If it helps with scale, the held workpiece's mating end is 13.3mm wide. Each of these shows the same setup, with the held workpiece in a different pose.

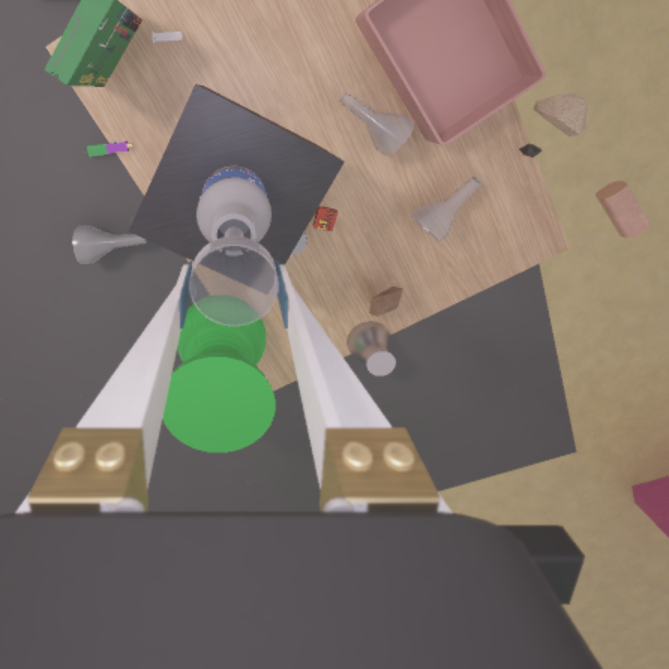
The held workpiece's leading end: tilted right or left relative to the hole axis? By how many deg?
0.0°
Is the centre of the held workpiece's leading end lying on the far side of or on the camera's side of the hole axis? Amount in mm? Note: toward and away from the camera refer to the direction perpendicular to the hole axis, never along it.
0.0 mm

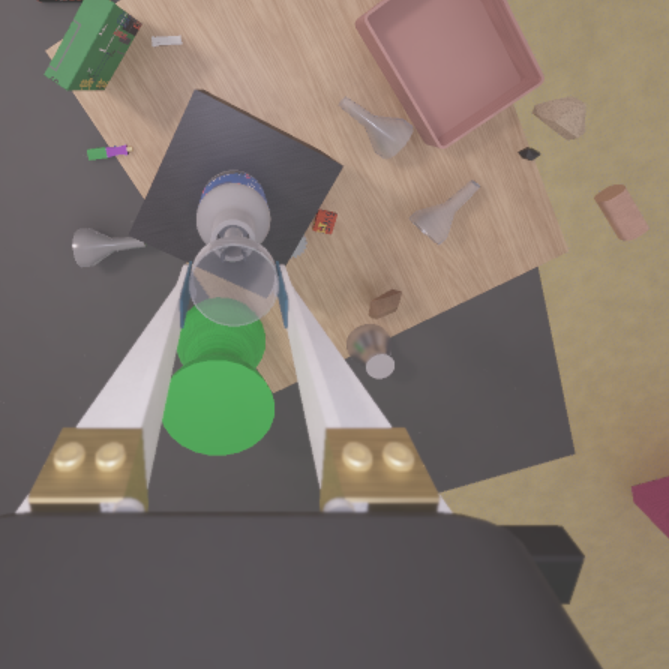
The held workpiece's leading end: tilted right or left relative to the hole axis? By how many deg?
0.1° left
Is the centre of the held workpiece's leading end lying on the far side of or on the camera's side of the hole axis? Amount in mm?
3.2 mm to the camera's side

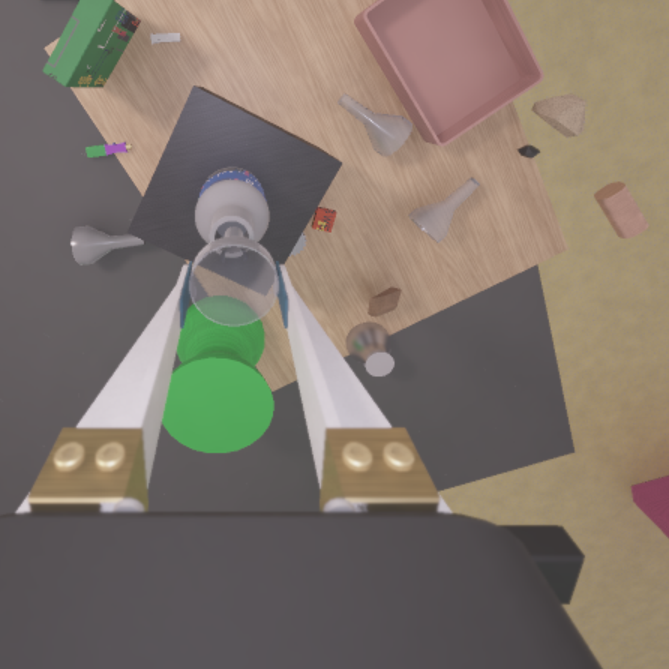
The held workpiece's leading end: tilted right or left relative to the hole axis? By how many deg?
0.0°
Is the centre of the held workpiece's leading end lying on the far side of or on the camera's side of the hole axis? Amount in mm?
1.2 mm to the camera's side

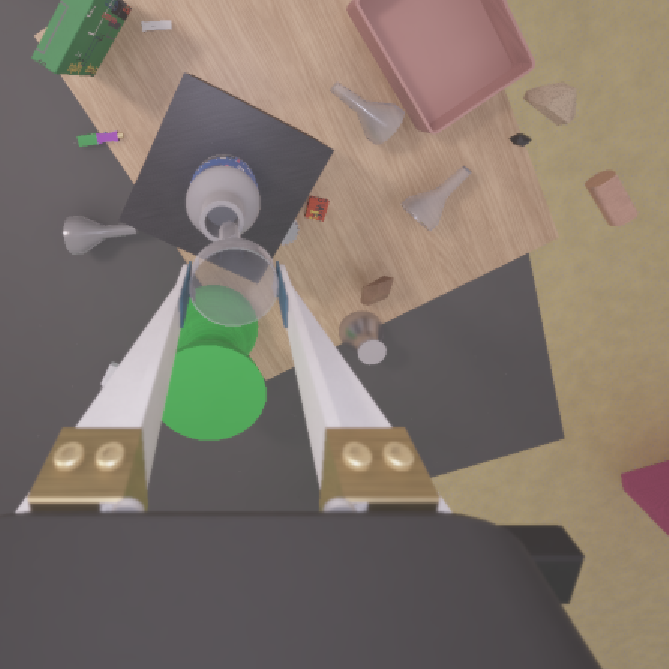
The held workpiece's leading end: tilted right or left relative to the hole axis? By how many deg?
2.1° left
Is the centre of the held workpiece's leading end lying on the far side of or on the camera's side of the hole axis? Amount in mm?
3.5 mm to the far side

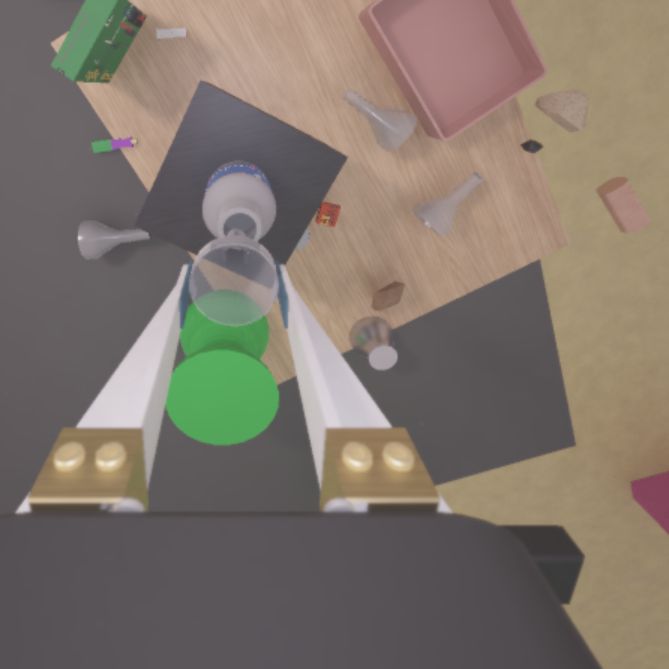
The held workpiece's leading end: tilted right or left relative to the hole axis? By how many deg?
1.2° right
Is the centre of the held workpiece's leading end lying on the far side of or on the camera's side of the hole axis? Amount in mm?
3.4 mm to the far side
